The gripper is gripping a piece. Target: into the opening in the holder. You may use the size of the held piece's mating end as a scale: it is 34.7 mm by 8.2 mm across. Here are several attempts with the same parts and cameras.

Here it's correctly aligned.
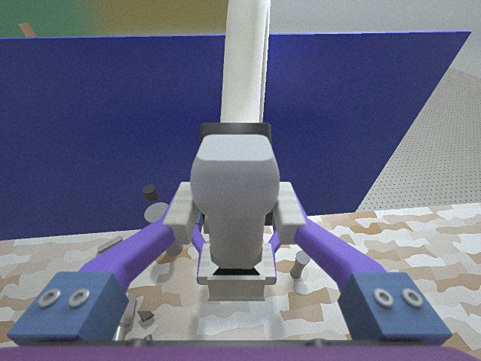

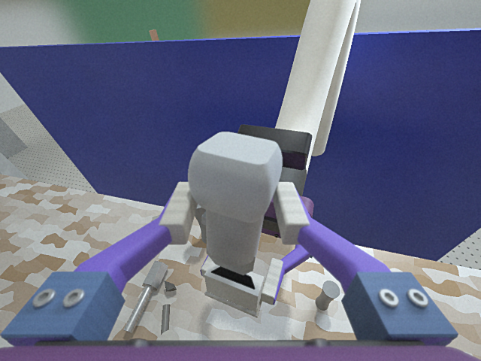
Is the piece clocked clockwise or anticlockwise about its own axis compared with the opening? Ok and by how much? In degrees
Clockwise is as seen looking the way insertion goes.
anticlockwise, 1.1°
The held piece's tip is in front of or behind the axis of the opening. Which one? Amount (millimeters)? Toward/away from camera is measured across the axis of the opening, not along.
behind, 2.4 mm
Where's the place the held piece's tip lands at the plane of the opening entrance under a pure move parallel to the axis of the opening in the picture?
(230, 272)

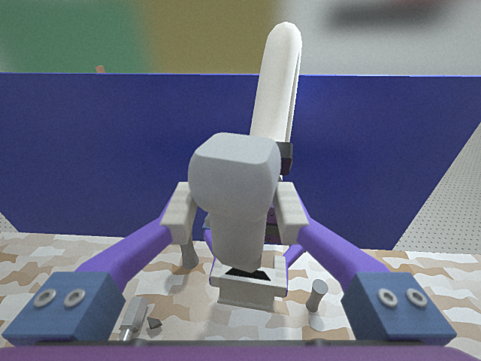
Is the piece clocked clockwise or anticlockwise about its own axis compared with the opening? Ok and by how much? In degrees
clockwise, 8.9°
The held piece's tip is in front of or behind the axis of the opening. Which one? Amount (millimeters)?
in front, 3.1 mm
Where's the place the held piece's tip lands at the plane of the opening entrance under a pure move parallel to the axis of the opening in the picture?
(237, 275)

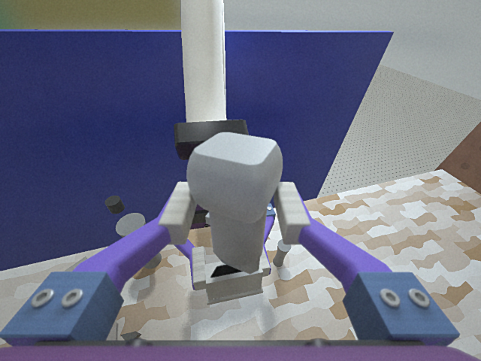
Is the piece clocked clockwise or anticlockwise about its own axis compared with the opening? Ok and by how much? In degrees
clockwise, 36.4°
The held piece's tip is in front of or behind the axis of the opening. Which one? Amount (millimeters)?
in front, 0.8 mm
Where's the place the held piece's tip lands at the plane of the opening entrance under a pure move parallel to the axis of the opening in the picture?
(237, 269)

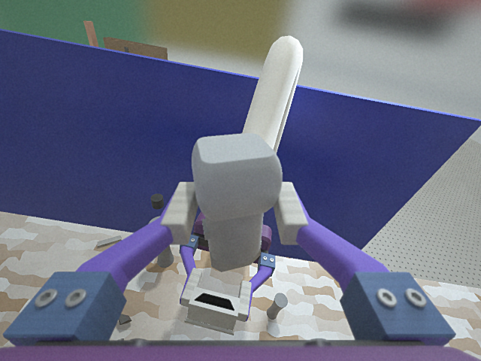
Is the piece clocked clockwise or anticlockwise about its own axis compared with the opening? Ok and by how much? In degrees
anticlockwise, 23.9°
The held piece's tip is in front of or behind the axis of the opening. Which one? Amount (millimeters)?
in front, 1.0 mm
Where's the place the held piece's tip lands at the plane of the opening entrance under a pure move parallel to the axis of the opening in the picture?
(225, 304)

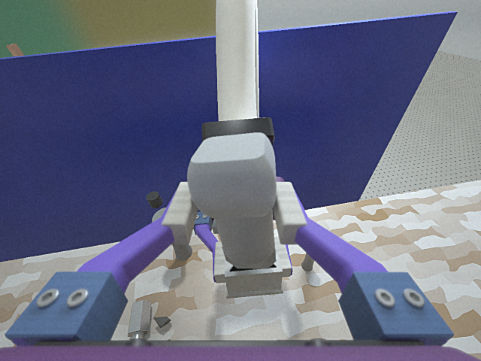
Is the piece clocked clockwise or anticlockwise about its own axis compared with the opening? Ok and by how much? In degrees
clockwise, 10.0°
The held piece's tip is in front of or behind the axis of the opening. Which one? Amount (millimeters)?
in front, 3.0 mm
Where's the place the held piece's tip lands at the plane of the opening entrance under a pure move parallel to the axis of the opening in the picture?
(252, 268)

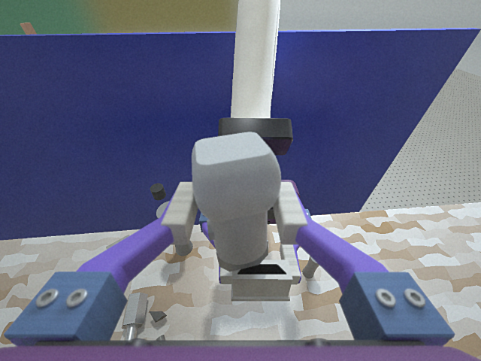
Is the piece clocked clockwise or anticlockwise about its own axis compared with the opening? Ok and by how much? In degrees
anticlockwise, 12.4°
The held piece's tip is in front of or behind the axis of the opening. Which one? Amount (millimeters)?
behind, 1.2 mm
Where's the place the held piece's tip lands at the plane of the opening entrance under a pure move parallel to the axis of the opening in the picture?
(243, 265)

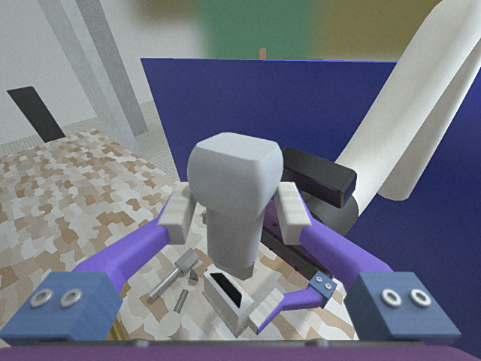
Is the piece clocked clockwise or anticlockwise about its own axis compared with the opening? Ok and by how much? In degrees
anticlockwise, 20.0°
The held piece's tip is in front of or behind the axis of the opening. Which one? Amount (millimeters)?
behind, 0.3 mm
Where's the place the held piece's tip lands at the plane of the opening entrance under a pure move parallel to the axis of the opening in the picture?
(230, 286)
